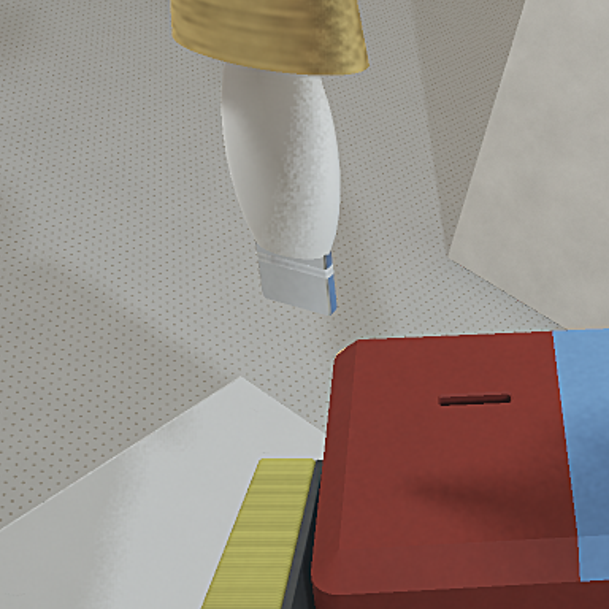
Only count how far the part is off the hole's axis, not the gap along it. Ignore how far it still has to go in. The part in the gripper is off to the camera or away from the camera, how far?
To the camera, 9 mm.
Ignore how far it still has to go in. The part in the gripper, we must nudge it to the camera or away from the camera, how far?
Away from the camera, 9 mm.
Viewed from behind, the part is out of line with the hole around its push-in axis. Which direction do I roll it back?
Counterclockwise
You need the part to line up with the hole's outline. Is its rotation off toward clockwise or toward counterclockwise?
It's off toward clockwise.
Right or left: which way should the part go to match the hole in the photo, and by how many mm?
Right, 14 mm
